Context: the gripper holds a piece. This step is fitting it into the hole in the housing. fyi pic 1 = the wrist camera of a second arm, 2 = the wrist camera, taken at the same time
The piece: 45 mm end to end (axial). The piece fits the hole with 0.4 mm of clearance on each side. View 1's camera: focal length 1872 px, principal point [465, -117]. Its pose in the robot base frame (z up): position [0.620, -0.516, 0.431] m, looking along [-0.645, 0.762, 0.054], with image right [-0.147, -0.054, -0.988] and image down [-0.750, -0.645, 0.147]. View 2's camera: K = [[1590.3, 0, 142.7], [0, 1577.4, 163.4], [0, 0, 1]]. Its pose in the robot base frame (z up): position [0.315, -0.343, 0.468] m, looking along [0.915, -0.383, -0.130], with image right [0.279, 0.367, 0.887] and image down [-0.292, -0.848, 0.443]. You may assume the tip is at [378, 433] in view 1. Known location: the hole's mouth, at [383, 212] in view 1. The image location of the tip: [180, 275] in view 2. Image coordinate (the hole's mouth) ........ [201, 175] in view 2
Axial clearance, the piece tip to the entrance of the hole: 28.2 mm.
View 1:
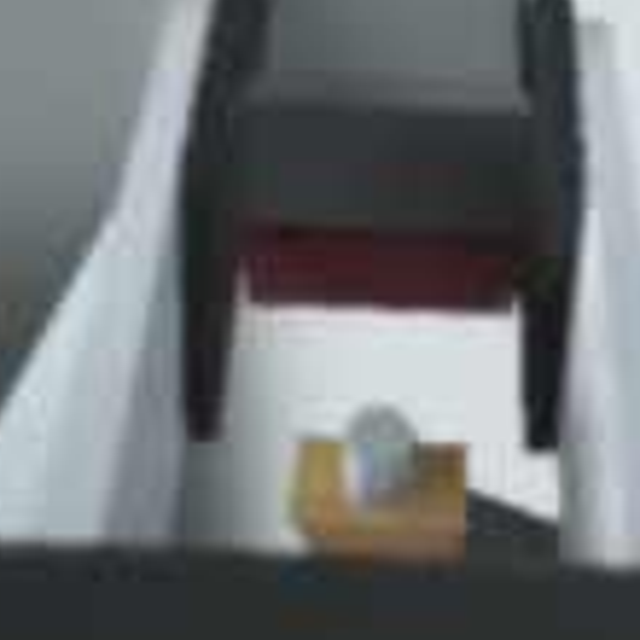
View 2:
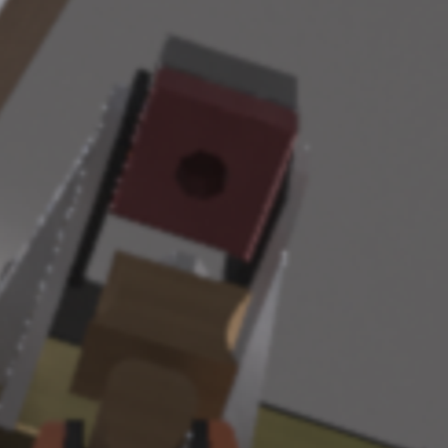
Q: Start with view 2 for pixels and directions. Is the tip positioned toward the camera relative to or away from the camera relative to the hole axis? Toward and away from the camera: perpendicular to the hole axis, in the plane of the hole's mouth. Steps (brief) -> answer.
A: View 2: tip at [180, 275], hole at [201, 175]
View 1: tip at [378, 433], hole at [383, 212]
Let g be the gap along the axis, d the offset away from view 2's camera, and s the offset to the right in view 2
s ≈ -0.9 mm
In view 2 it looks 11.8 mm out along the axis: 0.39 g + 0.92 d = 11.8
In view 1 it looks 18.9 mm out along the axis: 0.64 g + 0.75 d - 0.15 s = 18.9
Solving: g = 28.4 mm, d = 0.8 mm
So: Away
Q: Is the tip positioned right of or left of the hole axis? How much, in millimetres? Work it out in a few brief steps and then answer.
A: Tip at [180, 275], hole at [201, 175]
Gap along the axis ≈ 28.2 mm
Pushed straight in, it lands at [194, 180]
Its miss has a component of 6.6 px left
Scale that way ≈ 7.61 px/mm
Offset = 6.6 / 7.61 = 0.9 mm
So: Left, 0.9 mm
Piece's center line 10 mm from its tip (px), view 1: [380, 496]
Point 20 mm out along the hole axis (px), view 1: [374, 366]
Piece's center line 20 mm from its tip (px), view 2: [159, 356]
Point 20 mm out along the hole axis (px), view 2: [193, 239]
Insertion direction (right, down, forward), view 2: [0.09, -0.38, 0.92]
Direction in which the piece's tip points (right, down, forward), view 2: [0.13, -0.36, 0.92]
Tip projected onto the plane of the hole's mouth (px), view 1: [391, 223]
